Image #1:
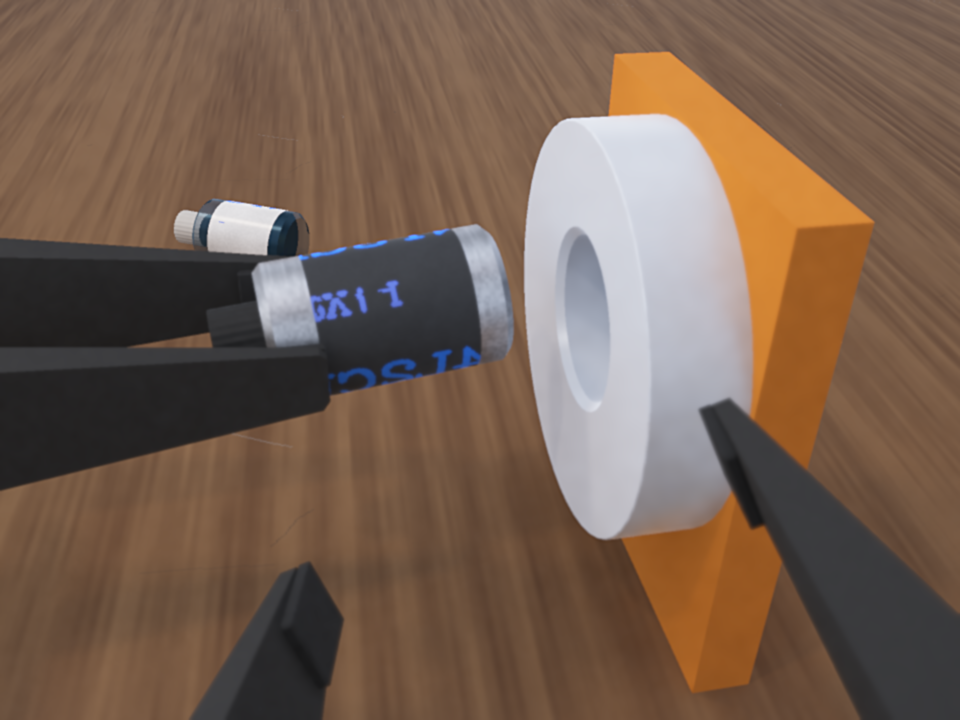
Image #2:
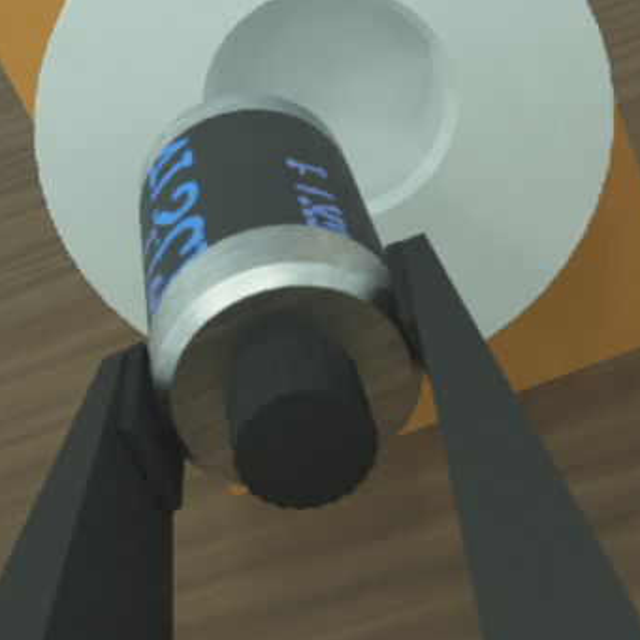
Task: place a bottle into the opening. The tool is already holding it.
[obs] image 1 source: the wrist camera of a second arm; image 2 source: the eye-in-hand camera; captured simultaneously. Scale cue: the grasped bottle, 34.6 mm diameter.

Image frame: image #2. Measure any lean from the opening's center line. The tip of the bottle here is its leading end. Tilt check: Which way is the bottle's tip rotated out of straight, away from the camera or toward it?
The tip is rotated 3° toward the camera.

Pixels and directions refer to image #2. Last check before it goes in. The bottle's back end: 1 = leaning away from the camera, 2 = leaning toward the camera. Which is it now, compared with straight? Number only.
1

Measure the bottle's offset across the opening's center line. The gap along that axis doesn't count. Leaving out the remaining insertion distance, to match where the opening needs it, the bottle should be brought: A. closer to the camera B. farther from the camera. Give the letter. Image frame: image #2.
A

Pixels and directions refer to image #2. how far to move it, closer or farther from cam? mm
closer, 5.4 mm
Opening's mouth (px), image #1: [580, 319]
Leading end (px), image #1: [494, 291]
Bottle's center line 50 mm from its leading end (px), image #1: [297, 329]
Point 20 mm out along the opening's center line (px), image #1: [499, 326]
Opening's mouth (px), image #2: [330, 108]
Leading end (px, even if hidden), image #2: [242, 185]
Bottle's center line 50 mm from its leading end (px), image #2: [283, 355]
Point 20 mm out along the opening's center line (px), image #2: [338, 152]
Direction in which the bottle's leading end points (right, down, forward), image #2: [-0.10, -0.40, 0.91]
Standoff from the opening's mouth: 17.4 mm
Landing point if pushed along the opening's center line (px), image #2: [242, 144]
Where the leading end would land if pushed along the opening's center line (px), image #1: [561, 285]

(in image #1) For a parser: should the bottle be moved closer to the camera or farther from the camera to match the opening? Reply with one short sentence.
It should be moved closer to the camera.
